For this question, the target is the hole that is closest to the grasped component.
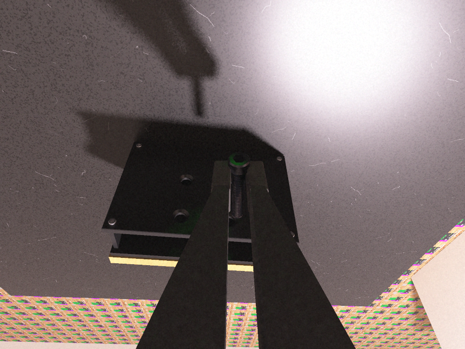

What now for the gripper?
Tilt the grasped component's back end 6 deg right, pivoting on its leading end. Shift the grasped component 5 mm left and 1 mm away from the camera. Then push it straight in.
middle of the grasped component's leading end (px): (237, 213)
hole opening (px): (229, 219)
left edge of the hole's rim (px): (223, 218)
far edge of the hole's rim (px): (230, 214)
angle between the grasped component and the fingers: 73 deg
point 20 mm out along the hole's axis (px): (232, 201)
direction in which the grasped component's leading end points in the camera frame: [-0.01, 0.69, 0.72]
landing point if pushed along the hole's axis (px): (235, 221)
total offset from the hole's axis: 5 mm
